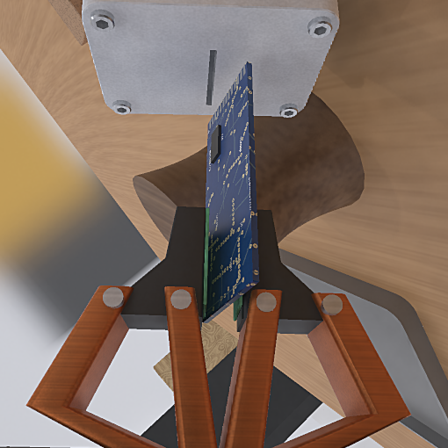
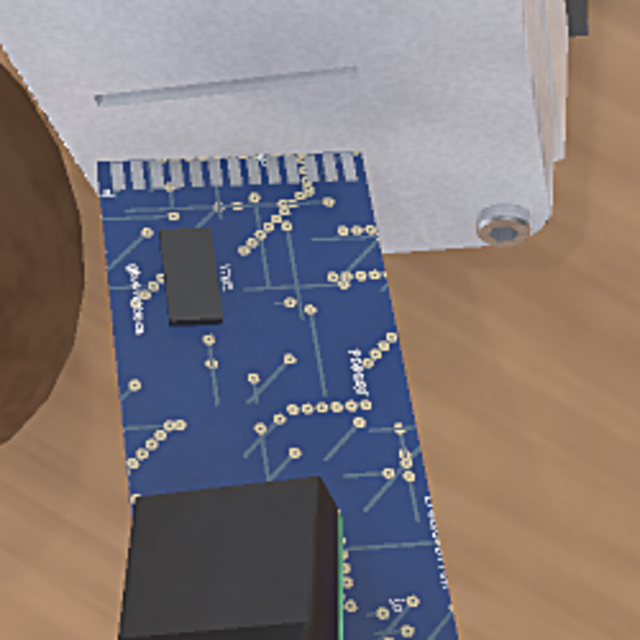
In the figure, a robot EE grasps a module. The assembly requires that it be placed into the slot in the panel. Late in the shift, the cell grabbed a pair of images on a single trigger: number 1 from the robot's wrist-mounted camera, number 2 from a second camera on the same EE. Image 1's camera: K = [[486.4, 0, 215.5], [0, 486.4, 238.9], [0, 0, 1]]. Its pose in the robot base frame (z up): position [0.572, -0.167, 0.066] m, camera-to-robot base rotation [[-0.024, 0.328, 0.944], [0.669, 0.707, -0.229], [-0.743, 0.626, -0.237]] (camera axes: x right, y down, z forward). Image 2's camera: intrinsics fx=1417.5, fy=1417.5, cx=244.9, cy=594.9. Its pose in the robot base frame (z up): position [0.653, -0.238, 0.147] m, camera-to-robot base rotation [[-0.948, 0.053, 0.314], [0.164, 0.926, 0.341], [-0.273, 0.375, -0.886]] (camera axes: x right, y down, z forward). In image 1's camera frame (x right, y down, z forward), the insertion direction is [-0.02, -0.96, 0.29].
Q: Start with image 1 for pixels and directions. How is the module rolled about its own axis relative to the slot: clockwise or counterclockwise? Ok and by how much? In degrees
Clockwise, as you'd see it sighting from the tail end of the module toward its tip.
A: clockwise, 21 degrees
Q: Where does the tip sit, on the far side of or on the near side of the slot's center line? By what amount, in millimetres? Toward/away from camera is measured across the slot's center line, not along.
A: far side, 0.8 mm
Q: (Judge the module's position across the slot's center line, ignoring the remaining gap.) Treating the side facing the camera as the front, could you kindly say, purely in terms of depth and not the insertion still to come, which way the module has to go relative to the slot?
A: Toward the front
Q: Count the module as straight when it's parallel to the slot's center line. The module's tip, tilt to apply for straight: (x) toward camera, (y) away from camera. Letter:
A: x
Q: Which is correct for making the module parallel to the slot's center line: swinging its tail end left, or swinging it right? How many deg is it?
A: right, 1 degree
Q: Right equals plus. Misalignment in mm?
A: 5.2 mm
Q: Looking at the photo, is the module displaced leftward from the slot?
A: No
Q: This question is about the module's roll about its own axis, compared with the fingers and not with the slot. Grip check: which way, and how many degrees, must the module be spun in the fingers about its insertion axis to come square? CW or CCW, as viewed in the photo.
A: CCW 22°
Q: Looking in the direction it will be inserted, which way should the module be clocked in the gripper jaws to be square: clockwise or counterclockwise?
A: Counterclockwise
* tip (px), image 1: (228, 95)
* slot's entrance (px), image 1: (211, 80)
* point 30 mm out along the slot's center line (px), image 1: (212, 169)
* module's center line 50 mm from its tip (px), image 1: (228, 234)
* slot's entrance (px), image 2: (223, 87)
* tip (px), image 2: (229, 160)
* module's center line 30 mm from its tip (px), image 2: (266, 404)
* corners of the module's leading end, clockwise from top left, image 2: (96, 160), (361, 149), (358, 160), (96, 171)
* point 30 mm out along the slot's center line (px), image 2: (192, 350)
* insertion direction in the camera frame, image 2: [0.09, -0.95, 0.31]
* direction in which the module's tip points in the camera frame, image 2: [-0.12, -0.90, 0.41]
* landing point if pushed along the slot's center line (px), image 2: (234, 120)
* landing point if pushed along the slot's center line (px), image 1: (227, 81)
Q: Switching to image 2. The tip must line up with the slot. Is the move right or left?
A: left
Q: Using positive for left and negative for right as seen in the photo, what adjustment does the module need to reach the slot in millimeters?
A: +1.5 mm
